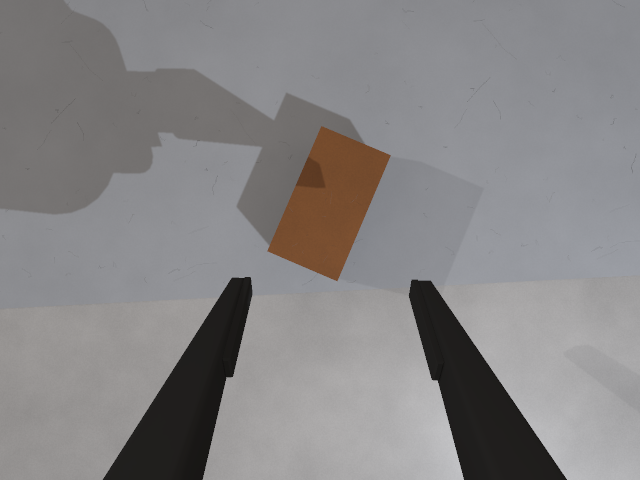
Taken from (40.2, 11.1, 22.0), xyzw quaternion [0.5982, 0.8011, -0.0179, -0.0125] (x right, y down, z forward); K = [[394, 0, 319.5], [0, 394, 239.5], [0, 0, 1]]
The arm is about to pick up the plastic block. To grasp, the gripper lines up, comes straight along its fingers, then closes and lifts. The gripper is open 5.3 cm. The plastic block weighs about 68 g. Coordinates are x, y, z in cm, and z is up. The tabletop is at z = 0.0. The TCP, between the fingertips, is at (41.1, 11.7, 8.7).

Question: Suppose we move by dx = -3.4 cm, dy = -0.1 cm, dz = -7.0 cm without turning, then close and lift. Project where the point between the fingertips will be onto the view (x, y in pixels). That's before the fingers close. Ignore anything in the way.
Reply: (344, 212)

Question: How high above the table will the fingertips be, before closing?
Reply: 1.6 cm

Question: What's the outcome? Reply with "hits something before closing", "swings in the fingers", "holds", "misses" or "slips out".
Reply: hits something before closing
